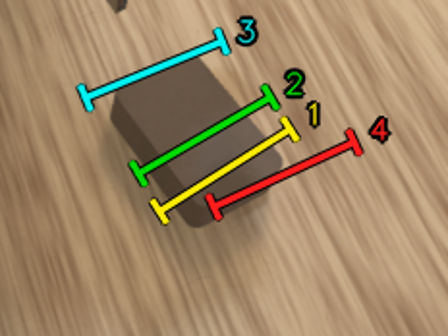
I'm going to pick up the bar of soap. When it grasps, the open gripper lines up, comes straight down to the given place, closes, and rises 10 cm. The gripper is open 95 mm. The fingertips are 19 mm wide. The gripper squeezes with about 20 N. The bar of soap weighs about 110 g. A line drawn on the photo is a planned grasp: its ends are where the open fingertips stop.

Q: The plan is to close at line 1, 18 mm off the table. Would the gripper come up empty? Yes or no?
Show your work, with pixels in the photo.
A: Open fingertips: (159, 211) and (290, 129)
Way in: clear.
The fingers overlap it by 8 mm from their tips.
Width at the pads: 58 mm
Once gripped, the pads press on it head-on.
Weight: about 110 g
Center of mass: (192, 138), 28 mm horizontally from the middle of where it's gripped
The pads can hold that.
Answer: No
